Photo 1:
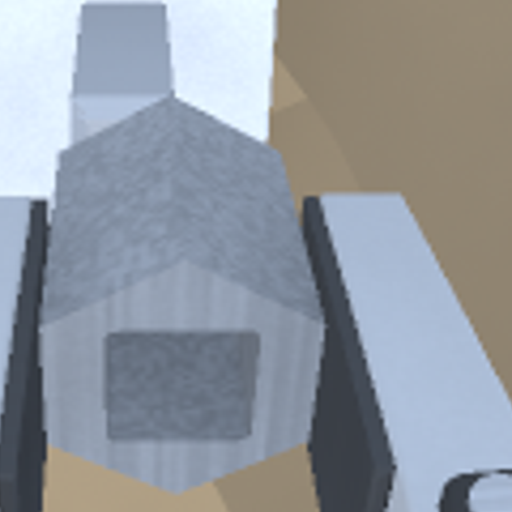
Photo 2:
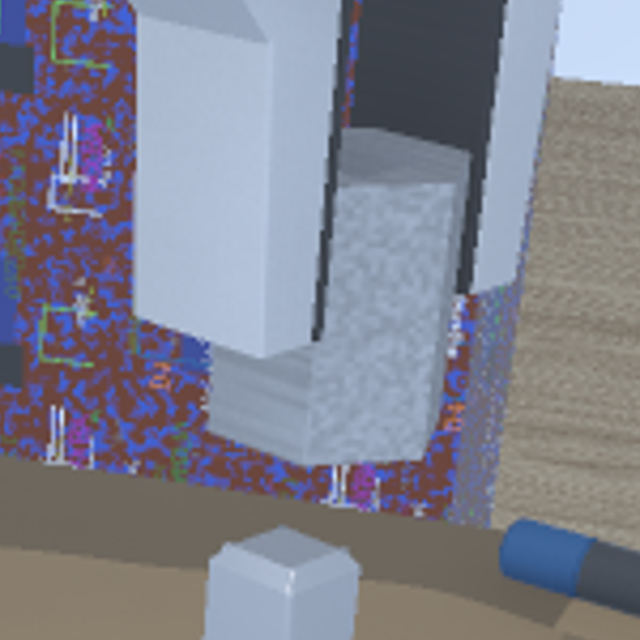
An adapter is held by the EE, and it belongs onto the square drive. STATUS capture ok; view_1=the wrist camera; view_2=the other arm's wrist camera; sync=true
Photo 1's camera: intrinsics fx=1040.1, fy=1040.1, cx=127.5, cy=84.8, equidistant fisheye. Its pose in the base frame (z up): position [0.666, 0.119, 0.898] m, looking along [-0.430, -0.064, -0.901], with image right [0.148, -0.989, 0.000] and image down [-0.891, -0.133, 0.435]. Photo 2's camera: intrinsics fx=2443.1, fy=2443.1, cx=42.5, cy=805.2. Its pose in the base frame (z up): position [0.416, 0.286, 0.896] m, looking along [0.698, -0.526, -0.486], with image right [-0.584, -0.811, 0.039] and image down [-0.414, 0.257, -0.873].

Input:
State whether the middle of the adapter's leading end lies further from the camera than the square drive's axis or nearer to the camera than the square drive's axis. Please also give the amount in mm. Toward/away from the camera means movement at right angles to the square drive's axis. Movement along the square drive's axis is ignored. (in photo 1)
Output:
0 mm
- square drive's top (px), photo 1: [122, 150]
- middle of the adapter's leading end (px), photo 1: [168, 205]
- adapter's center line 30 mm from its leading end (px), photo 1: [180, 387]
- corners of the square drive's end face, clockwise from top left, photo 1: [78, 111], [166, 111], [164, 186], [80, 186]
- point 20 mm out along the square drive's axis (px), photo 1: [121, 243]
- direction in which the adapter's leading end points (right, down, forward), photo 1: [0.00, -0.43, 0.90]
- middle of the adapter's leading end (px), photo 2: [324, 426]
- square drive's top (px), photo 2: [286, 547]
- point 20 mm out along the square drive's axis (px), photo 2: [302, 377]
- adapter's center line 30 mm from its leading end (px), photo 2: [350, 157]
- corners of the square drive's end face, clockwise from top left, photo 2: [221, 544], [281, 521], [351, 549], [291, 573]
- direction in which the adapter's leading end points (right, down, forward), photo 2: [-0.04, 0.88, 0.48]
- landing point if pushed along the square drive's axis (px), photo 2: [313, 535]
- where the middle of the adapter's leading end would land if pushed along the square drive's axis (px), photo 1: [164, 147]
